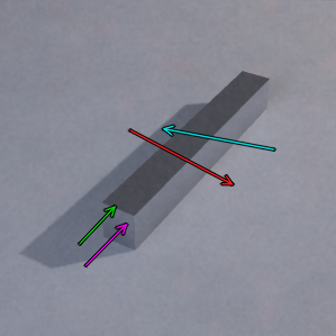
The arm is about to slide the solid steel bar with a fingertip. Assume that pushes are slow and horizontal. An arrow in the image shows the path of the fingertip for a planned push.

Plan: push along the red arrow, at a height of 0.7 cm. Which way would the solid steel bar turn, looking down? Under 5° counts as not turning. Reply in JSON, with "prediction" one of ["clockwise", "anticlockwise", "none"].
{"prediction": "anticlockwise"}
